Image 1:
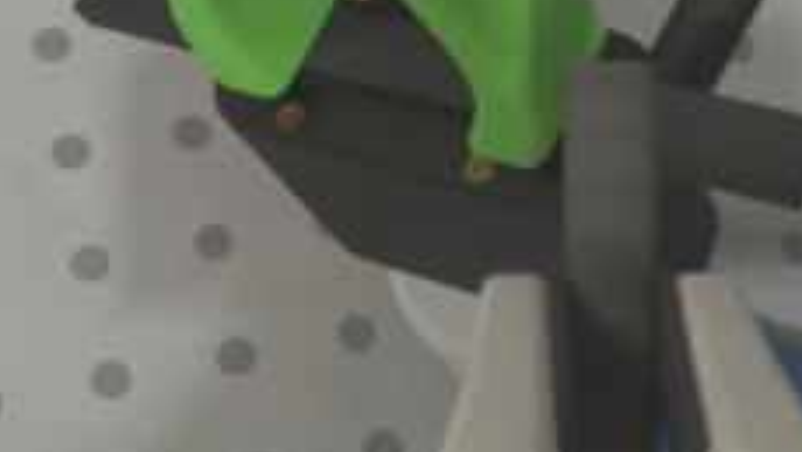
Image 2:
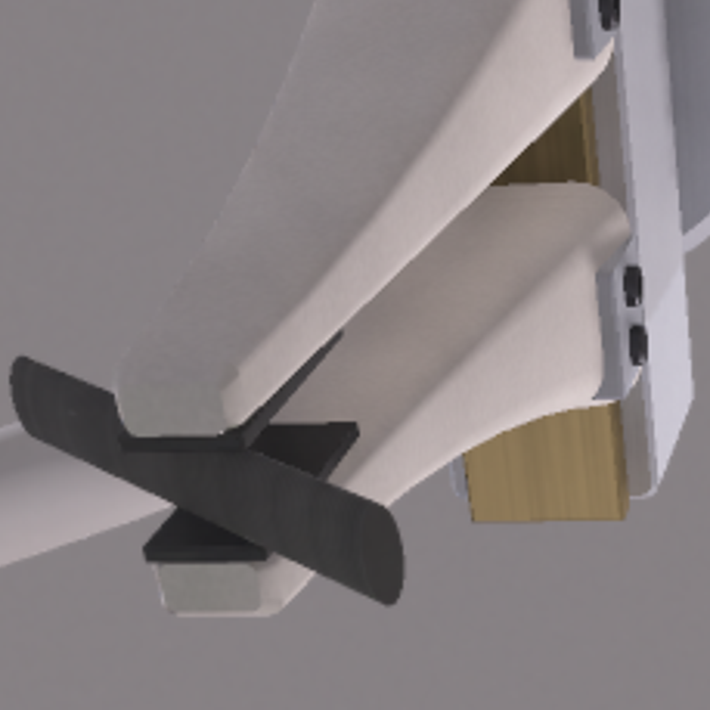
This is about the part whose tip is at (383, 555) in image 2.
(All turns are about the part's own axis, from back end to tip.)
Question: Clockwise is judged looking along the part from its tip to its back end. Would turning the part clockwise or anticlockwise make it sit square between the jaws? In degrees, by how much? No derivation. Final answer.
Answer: 0 degrees
